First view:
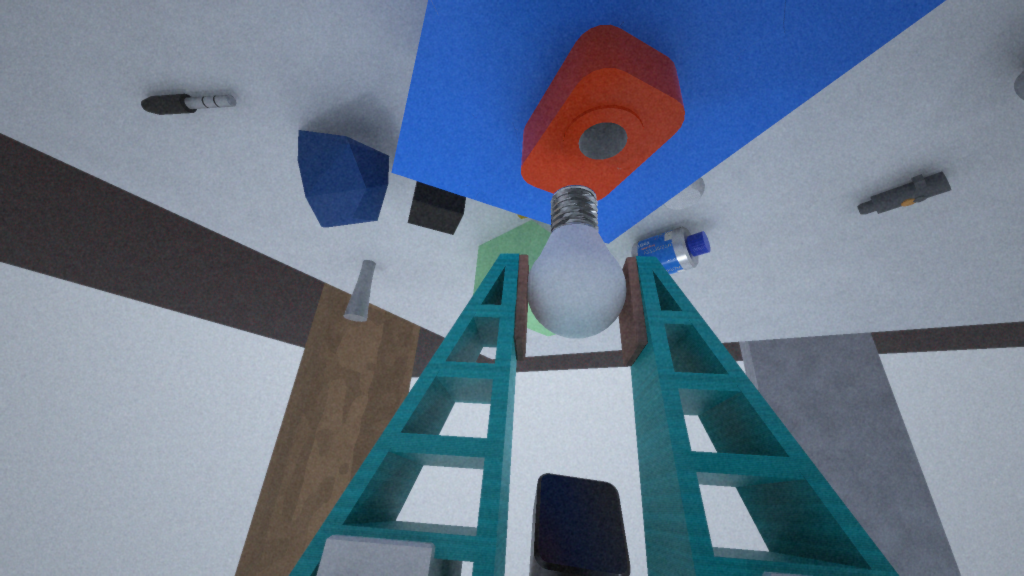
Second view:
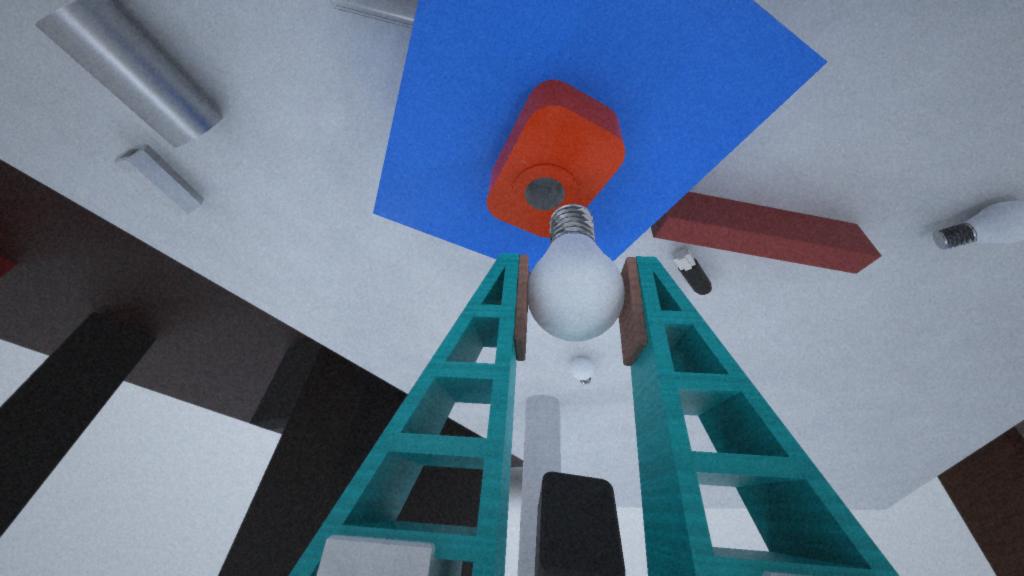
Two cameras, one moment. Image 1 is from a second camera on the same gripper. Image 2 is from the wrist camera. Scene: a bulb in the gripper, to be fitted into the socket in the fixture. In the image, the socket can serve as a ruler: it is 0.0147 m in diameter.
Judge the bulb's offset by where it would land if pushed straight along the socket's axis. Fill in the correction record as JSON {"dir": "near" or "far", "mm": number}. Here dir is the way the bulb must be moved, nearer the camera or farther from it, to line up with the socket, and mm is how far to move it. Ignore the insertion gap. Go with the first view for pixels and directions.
{"dir": "near", "mm": 2.9}
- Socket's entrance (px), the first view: [602, 142]
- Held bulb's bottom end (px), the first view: [573, 198]
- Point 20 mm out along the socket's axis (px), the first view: [605, 193]
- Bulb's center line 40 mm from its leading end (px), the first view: [575, 324]
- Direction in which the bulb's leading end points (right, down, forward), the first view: [0.06, -0.91, 0.42]
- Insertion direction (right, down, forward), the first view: [0.06, -0.91, 0.42]
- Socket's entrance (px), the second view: [544, 194]
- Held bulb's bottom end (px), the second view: [571, 219]
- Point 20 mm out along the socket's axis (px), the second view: [543, 231]
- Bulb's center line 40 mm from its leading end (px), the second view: [575, 323]
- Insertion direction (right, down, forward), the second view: [0.07, -0.78, 0.62]
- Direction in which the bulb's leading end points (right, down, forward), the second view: [0.07, -0.78, 0.62]
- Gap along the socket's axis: 18.7 mm
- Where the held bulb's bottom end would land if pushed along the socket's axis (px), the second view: [569, 184]
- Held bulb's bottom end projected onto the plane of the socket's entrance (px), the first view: [573, 152]
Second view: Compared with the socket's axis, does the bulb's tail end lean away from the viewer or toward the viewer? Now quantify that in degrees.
0°
